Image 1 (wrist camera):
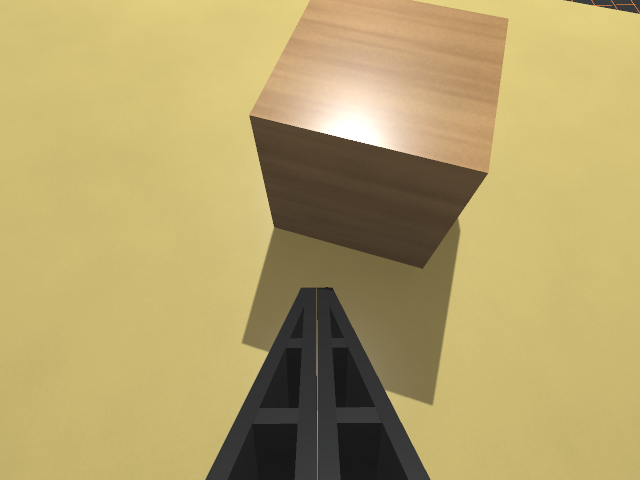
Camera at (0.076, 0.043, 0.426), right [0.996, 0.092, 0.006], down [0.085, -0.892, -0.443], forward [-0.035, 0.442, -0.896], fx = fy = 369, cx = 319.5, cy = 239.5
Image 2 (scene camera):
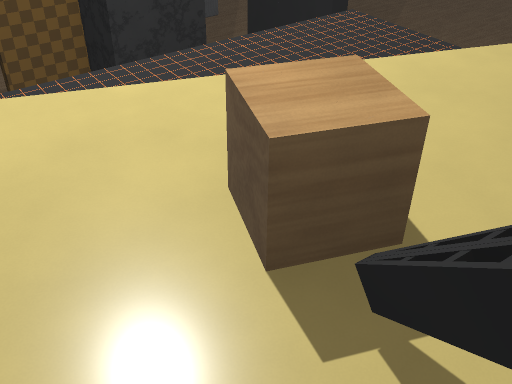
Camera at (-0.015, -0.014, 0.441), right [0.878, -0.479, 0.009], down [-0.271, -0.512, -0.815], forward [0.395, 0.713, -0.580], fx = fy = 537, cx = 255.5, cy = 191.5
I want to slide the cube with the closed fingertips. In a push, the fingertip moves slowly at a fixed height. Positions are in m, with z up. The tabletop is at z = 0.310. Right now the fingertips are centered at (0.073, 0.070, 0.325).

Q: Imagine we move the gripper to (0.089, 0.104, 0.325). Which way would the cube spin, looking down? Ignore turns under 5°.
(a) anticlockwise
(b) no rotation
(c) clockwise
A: a

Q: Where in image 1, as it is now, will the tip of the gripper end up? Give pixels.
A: (376, 210)

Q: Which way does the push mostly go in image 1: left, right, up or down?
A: up
